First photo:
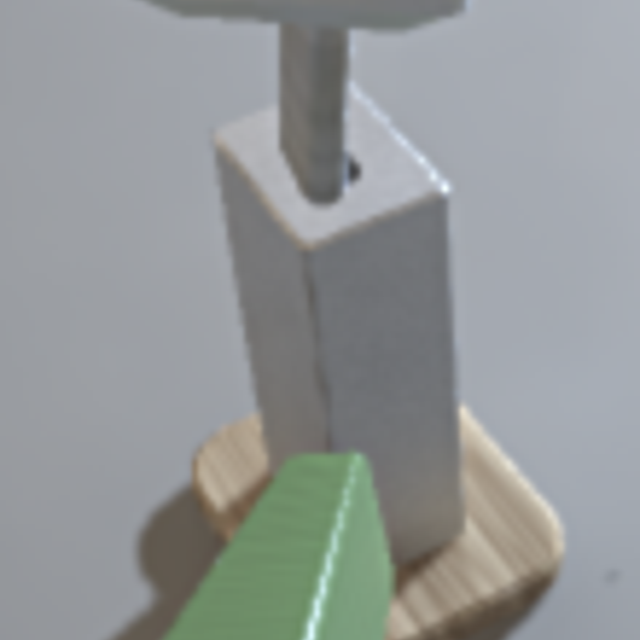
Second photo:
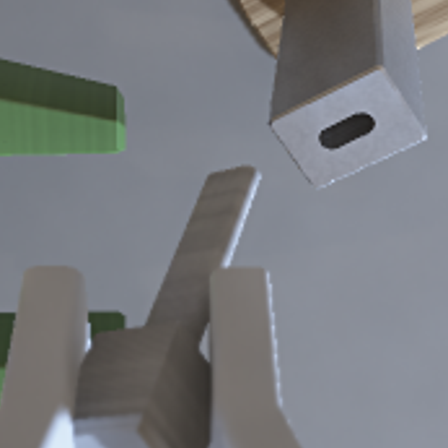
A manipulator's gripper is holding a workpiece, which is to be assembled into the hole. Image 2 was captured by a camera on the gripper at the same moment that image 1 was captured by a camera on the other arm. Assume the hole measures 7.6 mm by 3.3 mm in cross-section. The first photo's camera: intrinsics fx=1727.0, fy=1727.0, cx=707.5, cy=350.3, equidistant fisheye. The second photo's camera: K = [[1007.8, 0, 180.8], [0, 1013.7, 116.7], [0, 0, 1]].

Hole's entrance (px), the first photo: x=326, y=157
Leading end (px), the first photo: x=311, y=166
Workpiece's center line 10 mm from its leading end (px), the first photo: x=313, y=58
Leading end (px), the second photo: x=233, y=178
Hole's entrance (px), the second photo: x=346, y=131
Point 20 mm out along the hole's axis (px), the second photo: x=345, y=227
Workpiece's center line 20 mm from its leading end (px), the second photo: x=185, y=299
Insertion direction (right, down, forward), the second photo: [0.14, -0.51, 0.85]
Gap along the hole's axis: 10 mm
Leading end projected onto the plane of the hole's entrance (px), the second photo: x=241, y=133
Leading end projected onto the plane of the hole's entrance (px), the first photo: x=324, y=280
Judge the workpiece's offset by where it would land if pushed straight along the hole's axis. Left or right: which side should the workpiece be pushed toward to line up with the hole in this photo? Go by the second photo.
right
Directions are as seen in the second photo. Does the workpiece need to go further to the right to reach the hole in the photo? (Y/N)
Y
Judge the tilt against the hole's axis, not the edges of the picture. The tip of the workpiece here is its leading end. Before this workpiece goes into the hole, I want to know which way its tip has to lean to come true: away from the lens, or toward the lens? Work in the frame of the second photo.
Away from the lens
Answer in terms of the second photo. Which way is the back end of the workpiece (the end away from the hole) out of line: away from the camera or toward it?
Away from the camera
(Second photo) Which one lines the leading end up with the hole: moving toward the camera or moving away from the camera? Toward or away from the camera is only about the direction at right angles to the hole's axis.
Toward
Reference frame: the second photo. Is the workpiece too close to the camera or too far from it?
Too far
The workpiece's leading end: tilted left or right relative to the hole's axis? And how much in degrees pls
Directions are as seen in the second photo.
8° right
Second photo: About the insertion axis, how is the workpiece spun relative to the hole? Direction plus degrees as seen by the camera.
CW 7°
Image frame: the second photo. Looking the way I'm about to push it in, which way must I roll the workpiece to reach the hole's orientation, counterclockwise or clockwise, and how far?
Counterclockwise, 7°.
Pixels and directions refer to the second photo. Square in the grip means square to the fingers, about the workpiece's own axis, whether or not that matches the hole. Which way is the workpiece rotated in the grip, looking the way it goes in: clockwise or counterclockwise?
counterclockwise
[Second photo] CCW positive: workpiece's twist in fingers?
+29°
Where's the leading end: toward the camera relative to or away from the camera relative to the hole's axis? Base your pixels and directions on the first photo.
Toward
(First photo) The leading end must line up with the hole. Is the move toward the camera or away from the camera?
Away
